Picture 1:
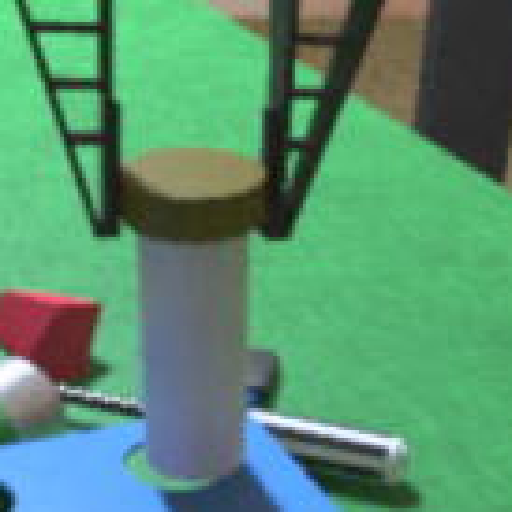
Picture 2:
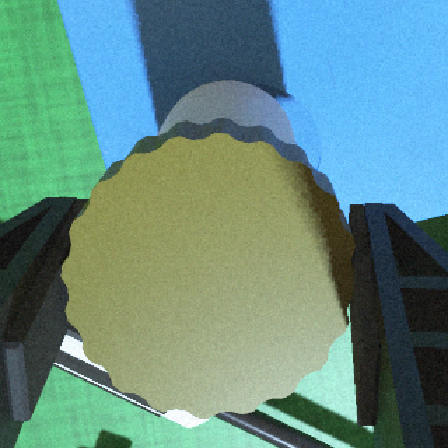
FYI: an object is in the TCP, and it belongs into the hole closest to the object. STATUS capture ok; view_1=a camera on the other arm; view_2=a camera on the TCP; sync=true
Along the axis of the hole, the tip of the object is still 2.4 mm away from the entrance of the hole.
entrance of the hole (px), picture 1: (175, 461)
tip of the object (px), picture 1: (195, 454)
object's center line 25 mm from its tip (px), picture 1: (194, 370)
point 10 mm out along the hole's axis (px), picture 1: (175, 427)
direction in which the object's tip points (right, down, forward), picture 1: [-0.03, 0.84, 0.54]
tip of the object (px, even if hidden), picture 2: (227, 145)
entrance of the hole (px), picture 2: (254, 150)
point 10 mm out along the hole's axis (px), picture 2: (252, 163)
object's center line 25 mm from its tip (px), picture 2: (224, 174)
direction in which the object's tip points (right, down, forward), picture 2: [-0.08, -0.11, 0.99]
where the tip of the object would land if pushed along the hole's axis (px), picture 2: (228, 142)
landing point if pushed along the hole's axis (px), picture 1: (195, 462)

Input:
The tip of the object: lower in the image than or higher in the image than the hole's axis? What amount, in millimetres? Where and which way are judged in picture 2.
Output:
1.5 mm higher

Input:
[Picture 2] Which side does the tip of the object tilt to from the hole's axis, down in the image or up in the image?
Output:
down

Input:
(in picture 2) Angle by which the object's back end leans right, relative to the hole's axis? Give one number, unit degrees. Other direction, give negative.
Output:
2

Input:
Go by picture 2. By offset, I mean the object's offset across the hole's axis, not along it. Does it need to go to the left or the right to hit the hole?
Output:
right
